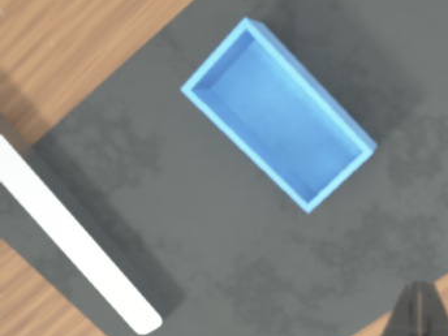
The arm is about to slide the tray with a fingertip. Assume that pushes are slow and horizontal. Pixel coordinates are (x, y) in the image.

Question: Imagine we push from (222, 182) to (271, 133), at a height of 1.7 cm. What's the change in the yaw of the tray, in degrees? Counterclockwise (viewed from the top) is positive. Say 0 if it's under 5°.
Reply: 0
